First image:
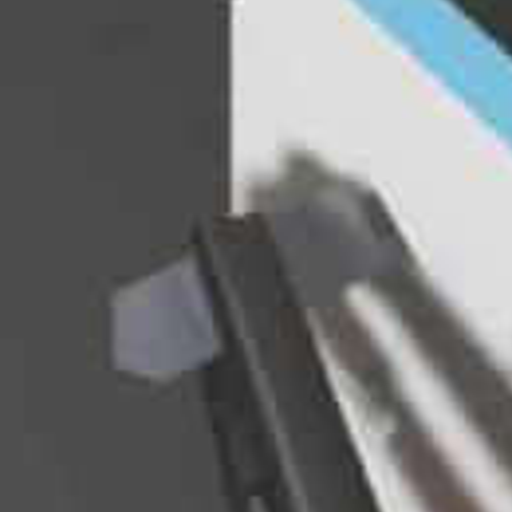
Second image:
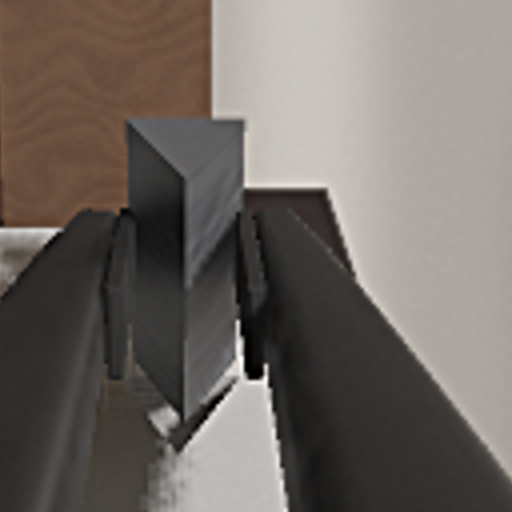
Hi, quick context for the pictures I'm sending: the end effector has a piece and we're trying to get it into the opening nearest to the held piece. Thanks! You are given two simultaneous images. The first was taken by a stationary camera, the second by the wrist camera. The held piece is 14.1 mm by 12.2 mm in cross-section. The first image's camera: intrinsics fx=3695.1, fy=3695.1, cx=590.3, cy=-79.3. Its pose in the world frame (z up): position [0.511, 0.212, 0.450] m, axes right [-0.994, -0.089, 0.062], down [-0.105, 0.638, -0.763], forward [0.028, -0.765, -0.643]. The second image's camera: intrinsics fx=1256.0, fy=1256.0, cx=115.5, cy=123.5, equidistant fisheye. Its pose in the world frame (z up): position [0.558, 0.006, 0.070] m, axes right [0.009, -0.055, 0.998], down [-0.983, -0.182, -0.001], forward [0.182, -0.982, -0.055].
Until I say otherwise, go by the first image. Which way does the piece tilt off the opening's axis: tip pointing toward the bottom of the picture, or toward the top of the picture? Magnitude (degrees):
0 degrees
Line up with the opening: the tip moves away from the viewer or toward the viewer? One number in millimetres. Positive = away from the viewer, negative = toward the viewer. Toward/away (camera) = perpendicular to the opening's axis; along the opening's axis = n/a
+0.4
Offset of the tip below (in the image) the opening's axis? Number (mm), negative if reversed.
-0.7
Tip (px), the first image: (359, 233)
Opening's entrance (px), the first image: (381, 227)
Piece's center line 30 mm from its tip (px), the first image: (185, 319)
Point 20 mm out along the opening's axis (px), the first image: (267, 284)
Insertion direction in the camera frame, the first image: [0.78, -0.36, 0.51]
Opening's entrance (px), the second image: (179, 400)
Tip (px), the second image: (184, 379)
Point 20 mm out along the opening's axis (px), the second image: (179, 290)
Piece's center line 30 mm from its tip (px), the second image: (185, 201)
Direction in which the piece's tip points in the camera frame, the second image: [0.03, 0.84, 0.55]
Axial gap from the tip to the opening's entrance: 3.7 mm
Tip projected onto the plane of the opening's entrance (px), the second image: (184, 399)
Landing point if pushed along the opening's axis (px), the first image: (380, 222)
